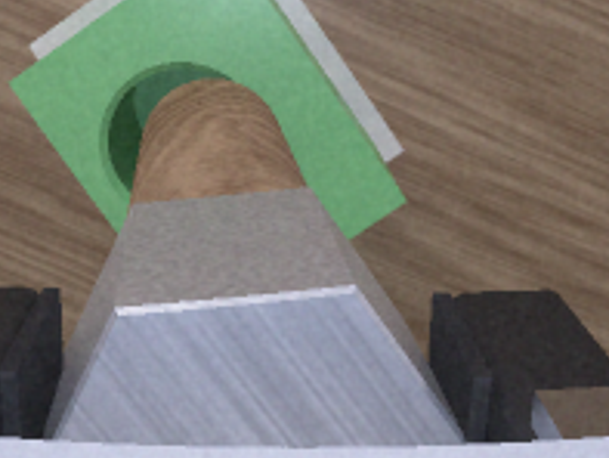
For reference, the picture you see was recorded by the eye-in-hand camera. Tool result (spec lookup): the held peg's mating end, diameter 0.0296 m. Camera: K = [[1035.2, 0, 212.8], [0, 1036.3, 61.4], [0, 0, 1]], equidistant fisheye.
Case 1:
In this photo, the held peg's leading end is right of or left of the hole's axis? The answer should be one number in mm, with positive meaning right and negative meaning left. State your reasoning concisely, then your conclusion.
Tip at [211, 146], hole at [181, 144]
Gap along the axis ≈ 3.0 mm
Pushed straight in, it lands at [212, 143]
Its miss has a component of 31.3 px right
Scale that way ≈ 4.68 px/mm
Offset = 31.3 / 4.68 = 6.7 mm
So: +6.7
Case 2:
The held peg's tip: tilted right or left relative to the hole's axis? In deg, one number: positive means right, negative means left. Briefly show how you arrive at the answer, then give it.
Tip at [211, 146]
50 mm back along its center line: [219, 212]
If it were straight, that would be at [200, 211]
The difference has a component of 19.1 px right
At about 6.12 px/mm, that's 19.1 / 6.12 = 3.1 mm
Its back end leans asin(3.1 / 50) = 4° that way, so its tip points left
So: -4
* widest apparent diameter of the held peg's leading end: 127 px
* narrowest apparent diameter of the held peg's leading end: 123 px
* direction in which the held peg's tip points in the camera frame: [-0.03, -0.13, 0.99]
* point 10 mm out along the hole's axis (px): [177, 154]
